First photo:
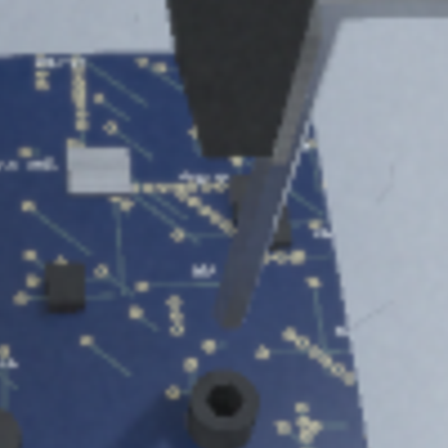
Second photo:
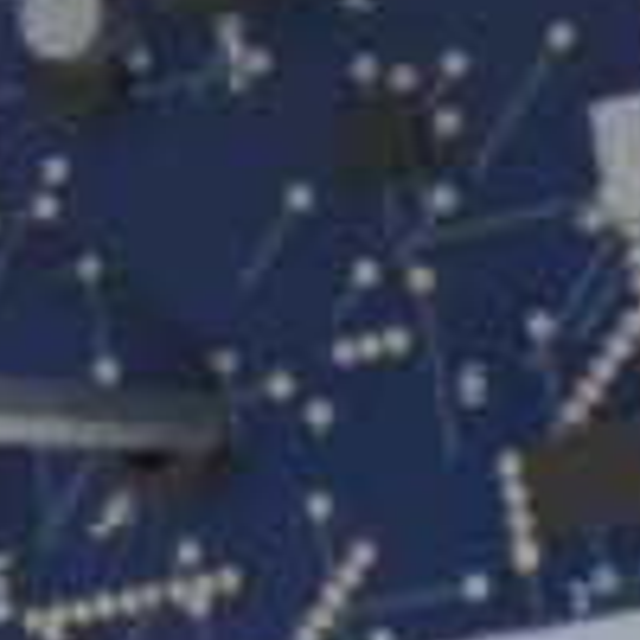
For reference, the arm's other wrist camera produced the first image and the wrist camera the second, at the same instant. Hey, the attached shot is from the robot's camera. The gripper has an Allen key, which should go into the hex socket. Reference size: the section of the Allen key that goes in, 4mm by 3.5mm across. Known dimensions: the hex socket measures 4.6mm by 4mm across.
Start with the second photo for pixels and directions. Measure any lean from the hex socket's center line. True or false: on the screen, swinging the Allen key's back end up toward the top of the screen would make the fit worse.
False
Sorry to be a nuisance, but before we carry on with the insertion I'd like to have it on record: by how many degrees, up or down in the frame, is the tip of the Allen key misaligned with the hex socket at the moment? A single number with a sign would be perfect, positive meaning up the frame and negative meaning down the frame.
+2.6°
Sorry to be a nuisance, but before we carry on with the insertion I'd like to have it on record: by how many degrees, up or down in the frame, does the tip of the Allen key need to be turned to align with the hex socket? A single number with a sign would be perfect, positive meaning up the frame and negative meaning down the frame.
-2.6°
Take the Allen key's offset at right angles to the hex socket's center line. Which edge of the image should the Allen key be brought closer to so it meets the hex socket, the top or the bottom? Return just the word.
bottom
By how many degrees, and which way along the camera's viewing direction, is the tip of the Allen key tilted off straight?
6.0° toward the camera
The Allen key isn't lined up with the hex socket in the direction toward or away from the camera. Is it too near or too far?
Too near
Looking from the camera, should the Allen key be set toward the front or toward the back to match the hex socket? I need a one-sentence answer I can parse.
It should be set toward the back.
